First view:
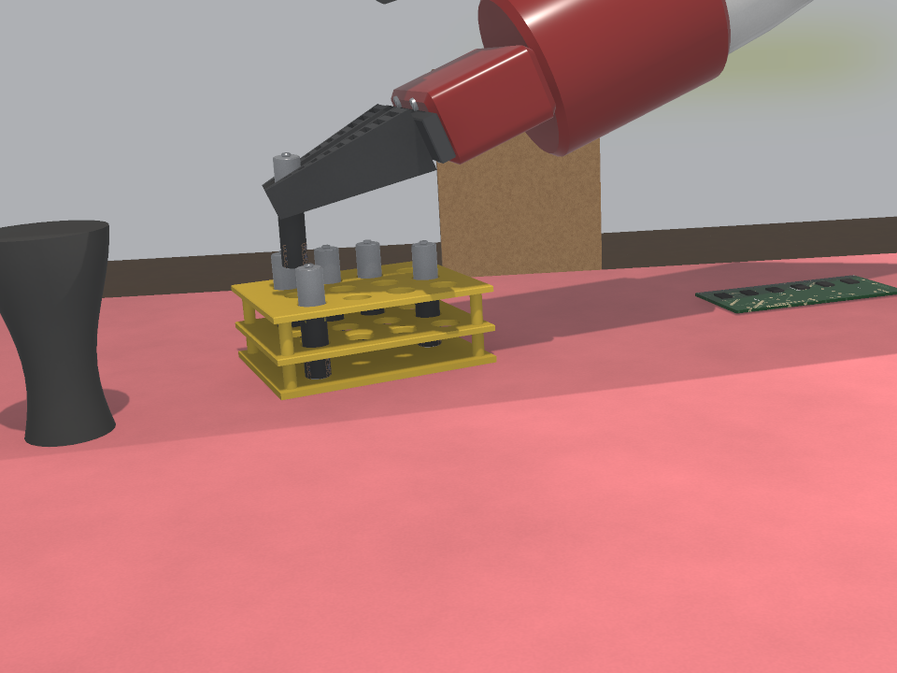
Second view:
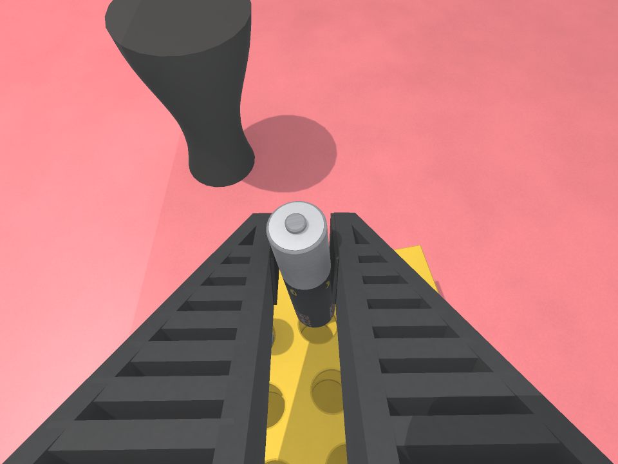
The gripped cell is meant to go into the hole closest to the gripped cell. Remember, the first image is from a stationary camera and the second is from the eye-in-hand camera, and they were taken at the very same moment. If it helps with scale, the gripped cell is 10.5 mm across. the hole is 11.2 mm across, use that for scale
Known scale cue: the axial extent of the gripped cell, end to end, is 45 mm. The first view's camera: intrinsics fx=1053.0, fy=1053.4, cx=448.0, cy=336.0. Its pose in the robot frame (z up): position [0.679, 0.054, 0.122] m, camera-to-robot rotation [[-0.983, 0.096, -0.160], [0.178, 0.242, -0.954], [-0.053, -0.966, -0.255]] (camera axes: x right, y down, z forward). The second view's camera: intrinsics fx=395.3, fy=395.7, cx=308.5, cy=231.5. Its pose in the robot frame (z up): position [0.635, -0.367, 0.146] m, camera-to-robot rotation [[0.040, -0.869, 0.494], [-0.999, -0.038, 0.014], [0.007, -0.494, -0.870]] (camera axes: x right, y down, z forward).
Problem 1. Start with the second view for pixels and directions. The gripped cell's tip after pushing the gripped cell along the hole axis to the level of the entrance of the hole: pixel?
[314, 322]

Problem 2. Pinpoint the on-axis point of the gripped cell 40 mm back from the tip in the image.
[298, 236]

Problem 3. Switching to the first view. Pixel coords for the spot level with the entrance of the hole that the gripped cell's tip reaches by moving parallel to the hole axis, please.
[297, 295]

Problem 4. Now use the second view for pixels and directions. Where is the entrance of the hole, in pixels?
[318, 323]

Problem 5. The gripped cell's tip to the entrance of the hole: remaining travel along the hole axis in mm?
12 mm

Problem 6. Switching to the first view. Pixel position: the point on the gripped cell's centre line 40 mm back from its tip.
[287, 166]

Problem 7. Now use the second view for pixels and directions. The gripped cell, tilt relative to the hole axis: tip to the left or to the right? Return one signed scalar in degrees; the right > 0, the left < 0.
5

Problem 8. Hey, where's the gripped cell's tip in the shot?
[315, 308]

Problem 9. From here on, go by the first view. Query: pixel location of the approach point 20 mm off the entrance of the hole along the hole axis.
[294, 246]

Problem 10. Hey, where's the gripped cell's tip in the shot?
[295, 265]

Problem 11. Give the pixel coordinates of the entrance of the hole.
[298, 294]

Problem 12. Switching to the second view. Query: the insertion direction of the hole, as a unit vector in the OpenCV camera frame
[-0.01, 0.49, 0.87]

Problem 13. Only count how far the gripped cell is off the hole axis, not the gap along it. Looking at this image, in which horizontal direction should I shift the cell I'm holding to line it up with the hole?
To the right.

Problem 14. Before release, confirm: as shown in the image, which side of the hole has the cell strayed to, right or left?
Left

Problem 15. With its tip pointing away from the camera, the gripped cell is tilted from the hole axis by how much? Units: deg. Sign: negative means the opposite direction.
1
